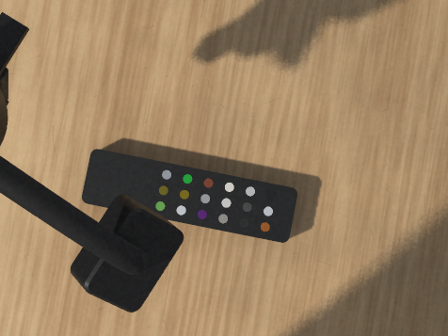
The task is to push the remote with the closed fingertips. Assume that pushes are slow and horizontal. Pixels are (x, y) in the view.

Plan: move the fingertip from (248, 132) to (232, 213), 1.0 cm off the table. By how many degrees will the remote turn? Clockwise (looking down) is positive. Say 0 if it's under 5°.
24
